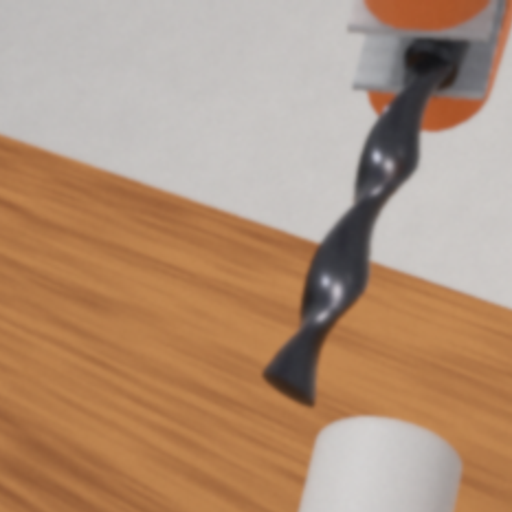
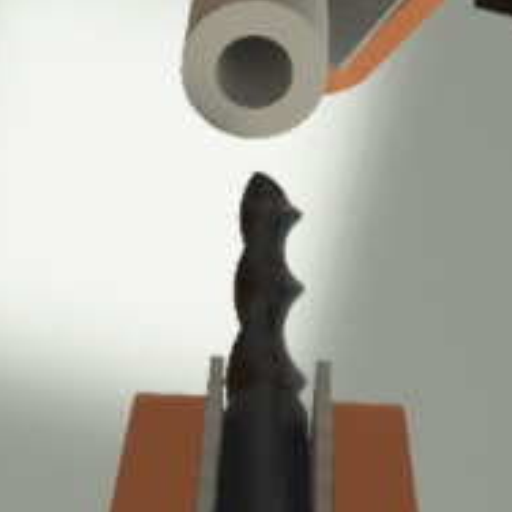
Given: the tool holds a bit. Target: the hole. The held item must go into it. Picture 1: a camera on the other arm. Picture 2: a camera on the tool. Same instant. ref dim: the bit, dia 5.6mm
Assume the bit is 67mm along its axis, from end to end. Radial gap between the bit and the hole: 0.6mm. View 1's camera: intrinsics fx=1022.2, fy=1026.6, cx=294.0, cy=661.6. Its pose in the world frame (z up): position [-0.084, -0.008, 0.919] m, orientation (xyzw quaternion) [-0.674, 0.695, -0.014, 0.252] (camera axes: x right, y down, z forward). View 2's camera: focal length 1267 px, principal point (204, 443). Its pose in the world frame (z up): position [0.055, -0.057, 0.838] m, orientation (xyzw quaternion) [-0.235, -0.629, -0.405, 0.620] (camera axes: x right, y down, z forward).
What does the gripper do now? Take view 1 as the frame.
Tilt the bit's rear end 9° left and 2° farther from the camera, pivoting on its leading end. Move the bit 10 mm right. Then guide it straight in.
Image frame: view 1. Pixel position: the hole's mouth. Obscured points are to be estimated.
(388, 458)
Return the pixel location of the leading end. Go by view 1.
(288, 390)
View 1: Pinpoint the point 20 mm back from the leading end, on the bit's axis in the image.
(367, 209)
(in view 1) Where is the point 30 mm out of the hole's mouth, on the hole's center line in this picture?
(448, 180)
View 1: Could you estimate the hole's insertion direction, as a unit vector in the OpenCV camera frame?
[-0.22, 0.93, -0.29]
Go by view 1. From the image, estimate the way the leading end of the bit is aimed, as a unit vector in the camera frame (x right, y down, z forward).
[-0.36, 0.90, -0.25]
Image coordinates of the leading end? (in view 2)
(271, 196)
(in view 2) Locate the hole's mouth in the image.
(254, 72)
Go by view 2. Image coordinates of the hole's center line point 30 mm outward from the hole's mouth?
(238, 272)
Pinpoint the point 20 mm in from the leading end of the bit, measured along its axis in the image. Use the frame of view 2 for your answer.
(268, 299)
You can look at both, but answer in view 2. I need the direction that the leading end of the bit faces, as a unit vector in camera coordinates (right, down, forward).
[0.05, -0.55, 0.83]
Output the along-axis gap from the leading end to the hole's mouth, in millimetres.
4
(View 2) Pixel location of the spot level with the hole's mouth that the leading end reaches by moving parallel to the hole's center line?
(272, 172)
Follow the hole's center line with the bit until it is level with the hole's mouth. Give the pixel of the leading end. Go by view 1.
(277, 431)
